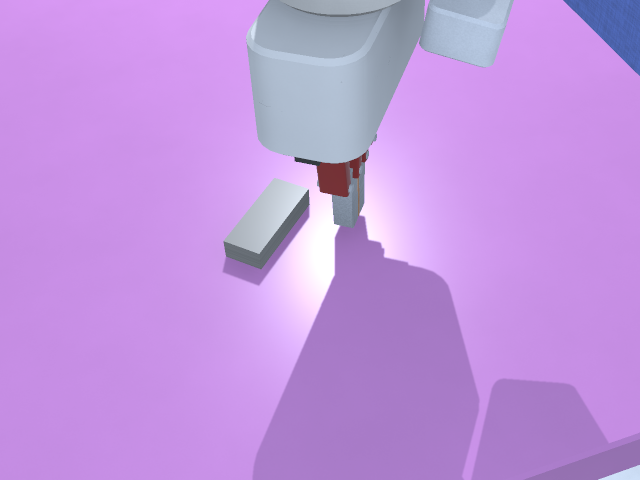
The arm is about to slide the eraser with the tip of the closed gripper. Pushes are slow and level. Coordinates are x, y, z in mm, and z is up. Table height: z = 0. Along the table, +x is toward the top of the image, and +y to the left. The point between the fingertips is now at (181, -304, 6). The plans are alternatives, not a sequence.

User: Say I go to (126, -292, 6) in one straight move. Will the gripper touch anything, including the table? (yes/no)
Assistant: no

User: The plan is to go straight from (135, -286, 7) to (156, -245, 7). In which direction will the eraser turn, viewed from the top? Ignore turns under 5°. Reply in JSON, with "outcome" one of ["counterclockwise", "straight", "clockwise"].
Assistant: {"outcome": "clockwise"}

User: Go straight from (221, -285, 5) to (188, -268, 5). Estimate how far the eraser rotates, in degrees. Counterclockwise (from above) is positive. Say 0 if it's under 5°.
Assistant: 0

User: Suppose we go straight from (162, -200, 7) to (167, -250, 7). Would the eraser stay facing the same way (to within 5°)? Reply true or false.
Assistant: false

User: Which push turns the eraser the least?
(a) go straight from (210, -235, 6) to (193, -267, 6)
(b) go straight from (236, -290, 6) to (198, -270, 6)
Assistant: (b)

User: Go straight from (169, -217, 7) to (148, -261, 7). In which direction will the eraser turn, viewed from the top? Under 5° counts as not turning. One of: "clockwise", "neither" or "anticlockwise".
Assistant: anticlockwise

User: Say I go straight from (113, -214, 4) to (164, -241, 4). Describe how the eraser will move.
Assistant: It slides, and turns clockwise by about 10° (seen from above).

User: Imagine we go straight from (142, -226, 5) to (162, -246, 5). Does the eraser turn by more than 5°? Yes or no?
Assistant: No

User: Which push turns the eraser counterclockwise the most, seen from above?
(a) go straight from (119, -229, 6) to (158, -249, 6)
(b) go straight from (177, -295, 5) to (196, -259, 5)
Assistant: (b)

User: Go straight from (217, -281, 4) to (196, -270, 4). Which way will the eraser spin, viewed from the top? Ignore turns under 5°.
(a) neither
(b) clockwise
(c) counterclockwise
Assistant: a

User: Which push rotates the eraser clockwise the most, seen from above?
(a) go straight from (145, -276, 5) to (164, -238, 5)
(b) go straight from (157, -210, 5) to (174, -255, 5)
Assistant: (a)
